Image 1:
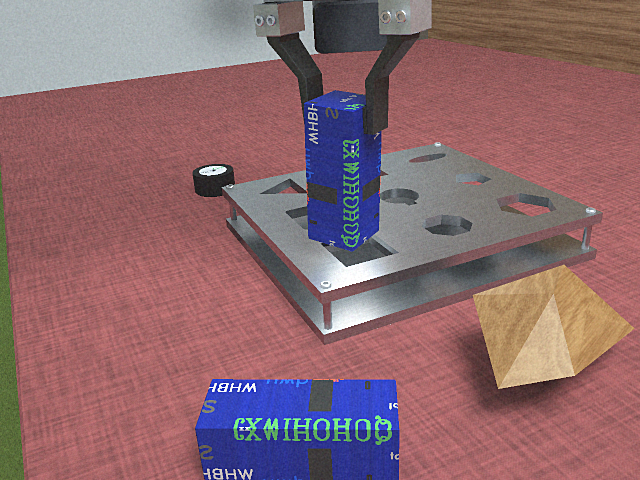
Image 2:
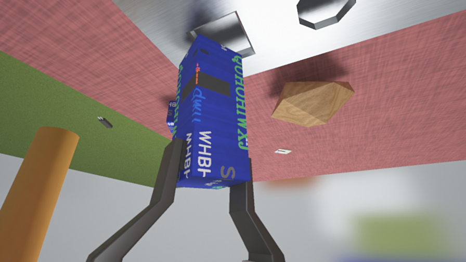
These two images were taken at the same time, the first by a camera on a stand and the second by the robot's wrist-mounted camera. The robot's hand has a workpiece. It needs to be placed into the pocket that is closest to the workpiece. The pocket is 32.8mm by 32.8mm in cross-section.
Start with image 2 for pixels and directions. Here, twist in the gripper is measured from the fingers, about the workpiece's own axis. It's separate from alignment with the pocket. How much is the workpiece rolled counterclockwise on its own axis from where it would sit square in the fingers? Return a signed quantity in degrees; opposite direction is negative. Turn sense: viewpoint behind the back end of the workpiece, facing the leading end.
0
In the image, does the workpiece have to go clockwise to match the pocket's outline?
Yes.
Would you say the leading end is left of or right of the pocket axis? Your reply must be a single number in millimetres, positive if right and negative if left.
-9
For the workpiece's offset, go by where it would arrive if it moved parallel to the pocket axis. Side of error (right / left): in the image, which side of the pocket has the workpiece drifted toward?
Left
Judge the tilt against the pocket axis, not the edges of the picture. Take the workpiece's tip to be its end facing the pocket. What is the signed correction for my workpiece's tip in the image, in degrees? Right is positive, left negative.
2°
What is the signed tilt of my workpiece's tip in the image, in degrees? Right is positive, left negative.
-2°
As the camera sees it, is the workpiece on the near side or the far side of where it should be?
the far side
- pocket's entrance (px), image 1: (358, 248)
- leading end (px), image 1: (343, 235)
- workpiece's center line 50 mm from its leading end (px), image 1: (343, 158)
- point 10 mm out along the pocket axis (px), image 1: (358, 233)
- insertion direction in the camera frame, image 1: [0.05, 0.90, 0.44]
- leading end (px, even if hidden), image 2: (209, 59)
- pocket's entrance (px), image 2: (222, 44)
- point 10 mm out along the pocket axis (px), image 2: (222, 54)
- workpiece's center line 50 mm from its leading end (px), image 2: (208, 124)
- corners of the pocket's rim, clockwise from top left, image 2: (189, 34), (234, 14), (252, 53), (213, 66)
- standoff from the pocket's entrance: 11 mm
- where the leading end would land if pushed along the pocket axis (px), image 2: (210, 48)
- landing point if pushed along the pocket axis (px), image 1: (344, 251)
